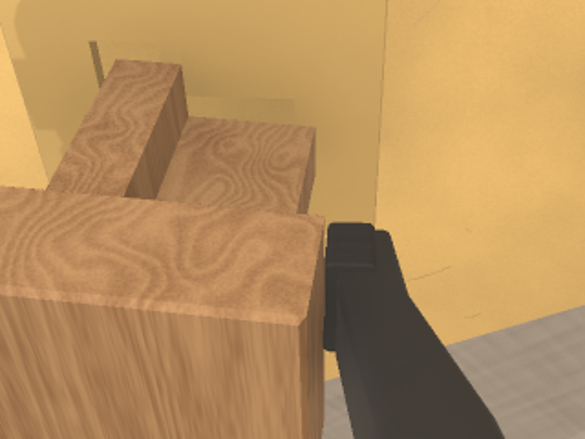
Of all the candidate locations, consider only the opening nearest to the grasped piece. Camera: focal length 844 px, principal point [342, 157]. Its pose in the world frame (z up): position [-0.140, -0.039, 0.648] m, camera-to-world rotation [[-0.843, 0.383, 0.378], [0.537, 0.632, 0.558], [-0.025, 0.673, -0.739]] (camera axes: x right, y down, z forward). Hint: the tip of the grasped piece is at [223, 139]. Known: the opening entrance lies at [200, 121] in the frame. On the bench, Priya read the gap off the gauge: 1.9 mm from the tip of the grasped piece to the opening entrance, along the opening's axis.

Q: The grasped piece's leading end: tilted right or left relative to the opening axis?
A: Right

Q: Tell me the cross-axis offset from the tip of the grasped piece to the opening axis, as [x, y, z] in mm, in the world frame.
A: [2.5, -5.5, 0.0]

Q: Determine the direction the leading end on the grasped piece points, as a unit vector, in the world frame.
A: [-0.07, 0.05, -1.00]

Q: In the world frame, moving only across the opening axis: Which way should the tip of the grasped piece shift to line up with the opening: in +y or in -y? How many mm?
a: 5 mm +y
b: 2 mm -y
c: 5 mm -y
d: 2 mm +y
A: c

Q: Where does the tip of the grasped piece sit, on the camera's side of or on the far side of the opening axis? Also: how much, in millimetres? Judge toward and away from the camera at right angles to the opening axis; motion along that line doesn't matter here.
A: Far side, 2 mm

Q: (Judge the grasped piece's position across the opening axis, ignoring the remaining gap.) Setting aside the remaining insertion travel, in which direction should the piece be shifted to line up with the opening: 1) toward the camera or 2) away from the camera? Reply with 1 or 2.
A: 1

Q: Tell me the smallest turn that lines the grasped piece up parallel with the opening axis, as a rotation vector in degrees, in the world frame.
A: [-3, -4, 0]

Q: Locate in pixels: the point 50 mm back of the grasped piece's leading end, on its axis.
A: [161, 324]

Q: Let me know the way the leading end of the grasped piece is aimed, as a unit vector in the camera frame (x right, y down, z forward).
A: [0.11, -0.67, 0.74]

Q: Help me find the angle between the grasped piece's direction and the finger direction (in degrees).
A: 26.9 degrees

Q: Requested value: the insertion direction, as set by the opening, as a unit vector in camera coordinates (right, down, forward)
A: [0.02, -0.67, 0.74]

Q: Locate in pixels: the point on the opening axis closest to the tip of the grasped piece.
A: [199, 127]

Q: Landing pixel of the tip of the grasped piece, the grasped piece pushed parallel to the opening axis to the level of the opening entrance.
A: [224, 133]
